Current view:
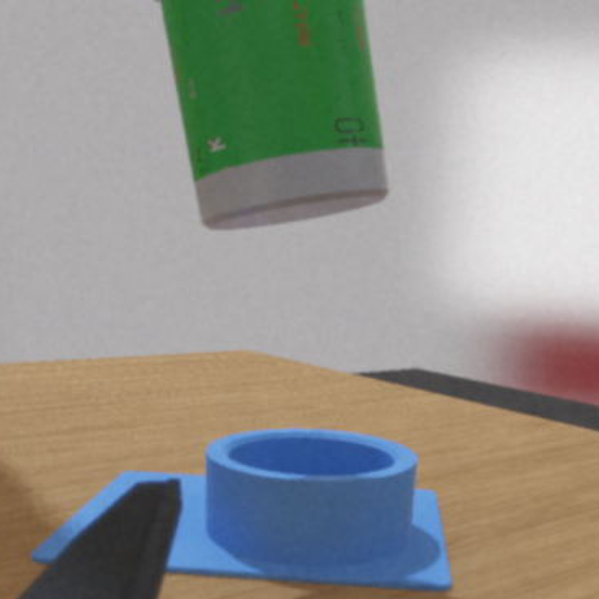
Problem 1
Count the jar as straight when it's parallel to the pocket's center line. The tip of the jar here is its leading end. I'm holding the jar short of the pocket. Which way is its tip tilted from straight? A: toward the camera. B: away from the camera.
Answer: A

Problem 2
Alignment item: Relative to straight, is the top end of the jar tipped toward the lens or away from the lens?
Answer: The top end is tipped 4° away from the lens.

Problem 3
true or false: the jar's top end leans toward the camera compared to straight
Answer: false

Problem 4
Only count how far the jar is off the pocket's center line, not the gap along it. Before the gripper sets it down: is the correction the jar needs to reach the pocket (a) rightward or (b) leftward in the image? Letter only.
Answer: a

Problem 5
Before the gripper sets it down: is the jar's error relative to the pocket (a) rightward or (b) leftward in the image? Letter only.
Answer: b

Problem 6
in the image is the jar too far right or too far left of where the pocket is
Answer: too far left

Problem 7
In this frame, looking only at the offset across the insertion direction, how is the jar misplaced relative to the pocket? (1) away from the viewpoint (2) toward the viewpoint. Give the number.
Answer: 2

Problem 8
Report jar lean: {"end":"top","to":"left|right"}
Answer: {"end":"top","to":"left"}
